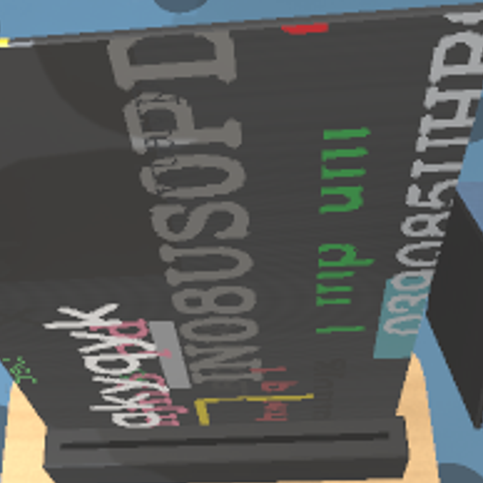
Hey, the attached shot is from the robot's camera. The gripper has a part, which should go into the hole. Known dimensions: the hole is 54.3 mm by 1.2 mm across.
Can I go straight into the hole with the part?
Yes. It's lined up and straight, so push it straight in.

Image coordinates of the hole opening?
[222, 441]

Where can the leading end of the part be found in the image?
[218, 421]

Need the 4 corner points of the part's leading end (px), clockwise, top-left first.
[57, 424], [385, 413], [385, 418], [57, 430]

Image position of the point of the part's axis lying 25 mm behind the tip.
[204, 357]

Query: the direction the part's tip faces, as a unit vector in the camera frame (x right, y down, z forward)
[0.11, 0.51, 0.85]

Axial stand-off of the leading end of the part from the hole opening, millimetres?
9.6 mm

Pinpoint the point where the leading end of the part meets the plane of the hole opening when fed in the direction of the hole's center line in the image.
[222, 441]
